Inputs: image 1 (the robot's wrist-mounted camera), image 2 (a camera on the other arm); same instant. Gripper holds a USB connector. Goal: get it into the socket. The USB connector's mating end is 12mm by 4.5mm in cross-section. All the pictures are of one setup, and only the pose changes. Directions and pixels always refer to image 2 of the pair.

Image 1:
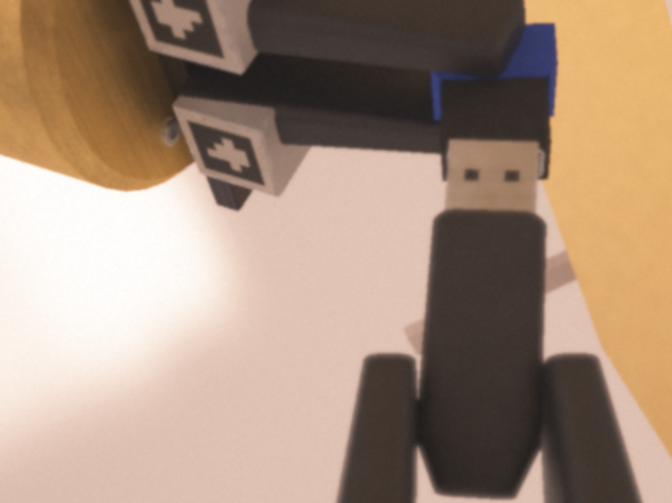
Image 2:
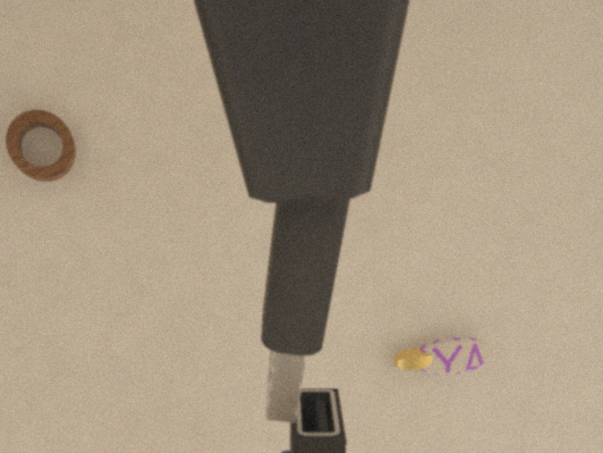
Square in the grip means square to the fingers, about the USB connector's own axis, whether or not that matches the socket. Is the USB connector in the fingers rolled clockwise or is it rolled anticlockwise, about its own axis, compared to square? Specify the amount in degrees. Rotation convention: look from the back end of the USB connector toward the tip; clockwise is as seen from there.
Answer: Anticlockwise, 4°

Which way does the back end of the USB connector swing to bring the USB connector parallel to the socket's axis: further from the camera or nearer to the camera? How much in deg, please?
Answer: Further, 3°

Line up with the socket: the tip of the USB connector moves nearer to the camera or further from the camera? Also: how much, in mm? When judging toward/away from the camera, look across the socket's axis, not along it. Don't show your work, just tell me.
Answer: 0 mm

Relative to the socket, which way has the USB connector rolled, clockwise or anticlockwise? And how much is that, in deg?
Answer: 0°
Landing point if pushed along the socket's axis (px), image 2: [280, 412]
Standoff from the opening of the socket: 2 mm

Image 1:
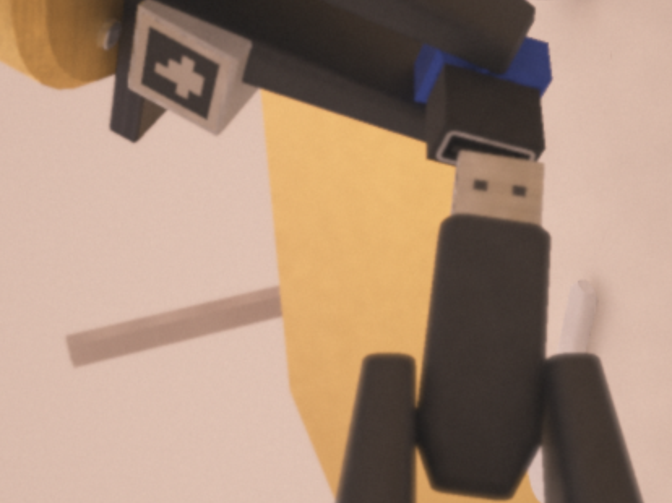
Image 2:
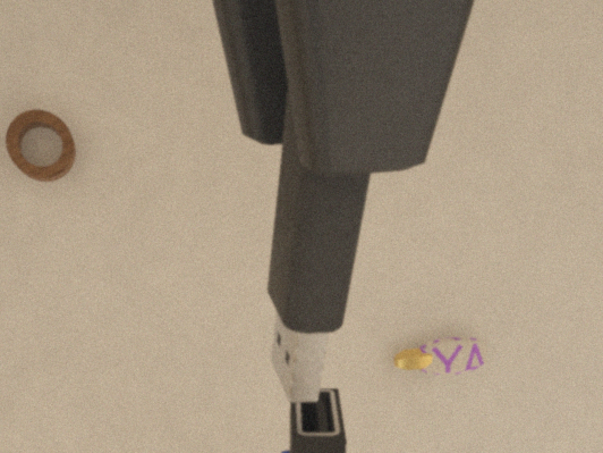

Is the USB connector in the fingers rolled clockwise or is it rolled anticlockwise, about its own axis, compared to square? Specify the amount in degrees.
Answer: Clockwise, 6°

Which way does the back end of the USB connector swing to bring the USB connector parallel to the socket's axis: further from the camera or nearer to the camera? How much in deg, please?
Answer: Further, 4°

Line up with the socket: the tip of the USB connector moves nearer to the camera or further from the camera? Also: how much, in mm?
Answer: 0 mm

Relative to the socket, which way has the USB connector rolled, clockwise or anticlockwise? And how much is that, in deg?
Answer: Anticlockwise, 14°
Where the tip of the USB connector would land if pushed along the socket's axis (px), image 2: [292, 409]
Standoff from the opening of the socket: 5 mm

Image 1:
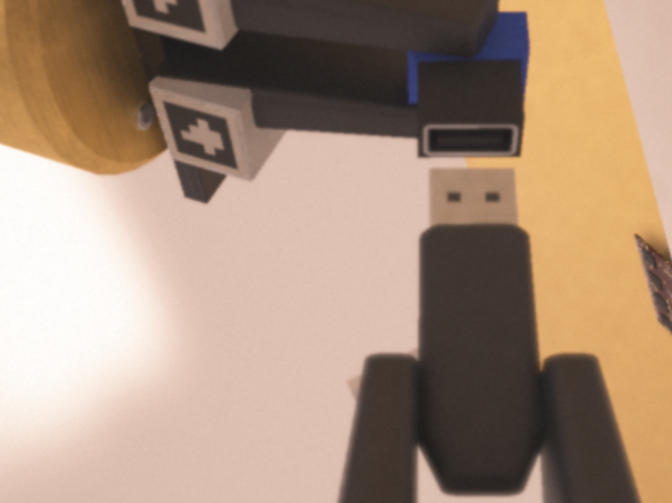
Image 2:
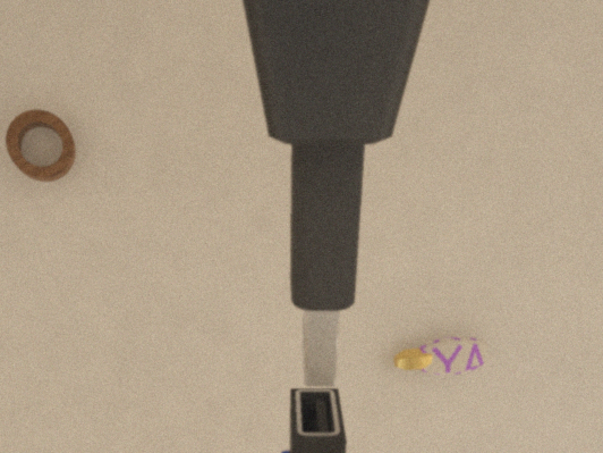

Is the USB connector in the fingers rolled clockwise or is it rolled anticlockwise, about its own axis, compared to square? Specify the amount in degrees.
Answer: 0°

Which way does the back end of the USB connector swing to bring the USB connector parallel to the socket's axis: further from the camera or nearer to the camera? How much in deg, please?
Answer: 0°

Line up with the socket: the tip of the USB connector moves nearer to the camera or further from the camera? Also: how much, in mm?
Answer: 0 mm

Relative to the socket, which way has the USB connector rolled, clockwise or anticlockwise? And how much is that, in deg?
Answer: 0°
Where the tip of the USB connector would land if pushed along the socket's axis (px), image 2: [316, 411]
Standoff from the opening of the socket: 8 mm

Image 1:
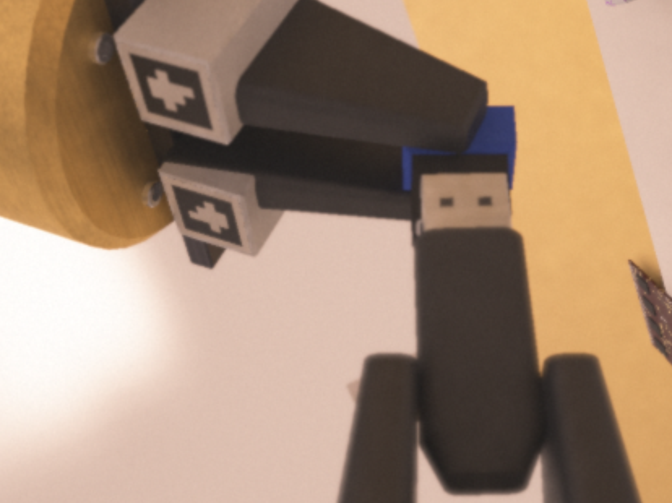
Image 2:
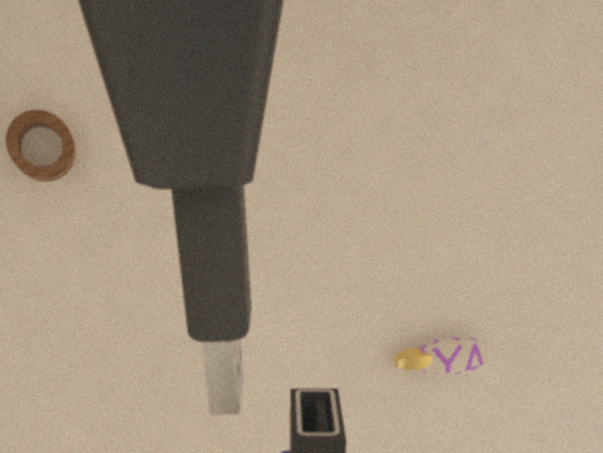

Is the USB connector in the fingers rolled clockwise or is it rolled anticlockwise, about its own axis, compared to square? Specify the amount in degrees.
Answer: 0°

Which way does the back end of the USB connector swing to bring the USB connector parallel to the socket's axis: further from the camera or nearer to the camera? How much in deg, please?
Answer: Nearer, 2°

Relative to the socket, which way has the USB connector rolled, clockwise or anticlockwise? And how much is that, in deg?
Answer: 0°
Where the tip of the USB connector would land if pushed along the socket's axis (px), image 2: [228, 411]
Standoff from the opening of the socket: 3 mm

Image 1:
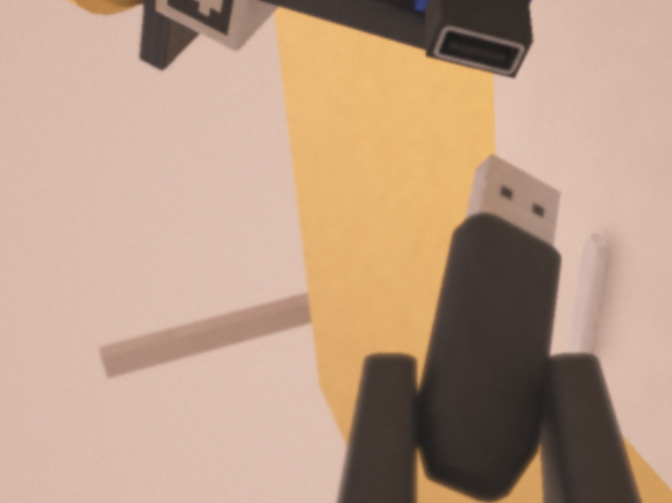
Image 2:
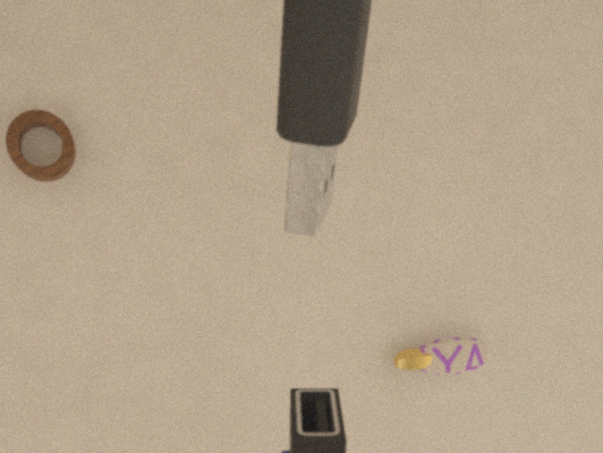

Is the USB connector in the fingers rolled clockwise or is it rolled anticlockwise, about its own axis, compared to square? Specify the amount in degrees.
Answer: Clockwise, 30°

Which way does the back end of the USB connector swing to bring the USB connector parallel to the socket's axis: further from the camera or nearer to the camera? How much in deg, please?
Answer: Further, 9°

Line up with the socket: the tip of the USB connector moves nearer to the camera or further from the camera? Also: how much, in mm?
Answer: Nearer, 4 mm

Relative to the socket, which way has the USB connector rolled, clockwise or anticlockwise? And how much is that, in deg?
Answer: Clockwise, 13°
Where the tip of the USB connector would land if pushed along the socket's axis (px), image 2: [304, 397]
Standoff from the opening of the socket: 29 mm

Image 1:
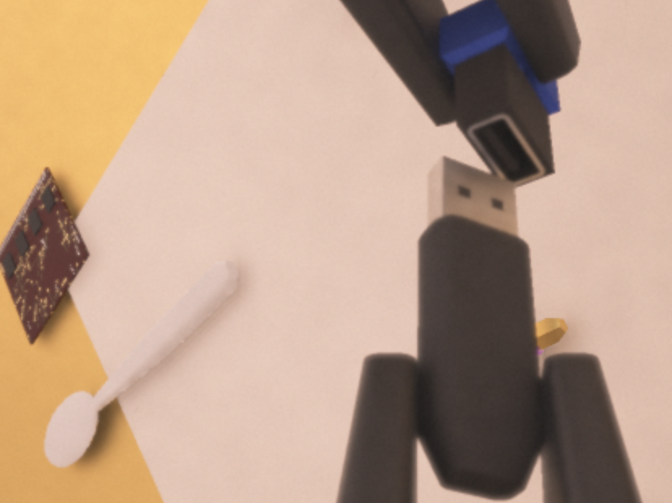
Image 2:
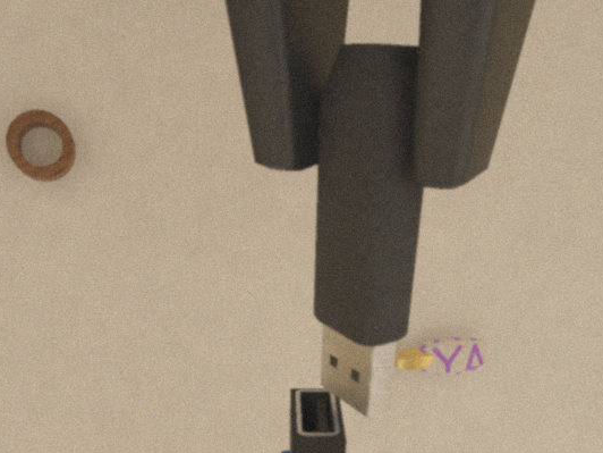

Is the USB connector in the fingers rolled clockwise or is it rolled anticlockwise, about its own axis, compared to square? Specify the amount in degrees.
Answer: Clockwise, 28°

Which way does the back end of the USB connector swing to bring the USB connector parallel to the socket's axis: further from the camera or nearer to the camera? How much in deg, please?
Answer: 0°

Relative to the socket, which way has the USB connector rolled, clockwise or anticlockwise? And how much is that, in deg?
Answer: Anticlockwise, 32°
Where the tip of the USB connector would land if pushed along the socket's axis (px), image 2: [352, 411]
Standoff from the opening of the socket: 2 mm
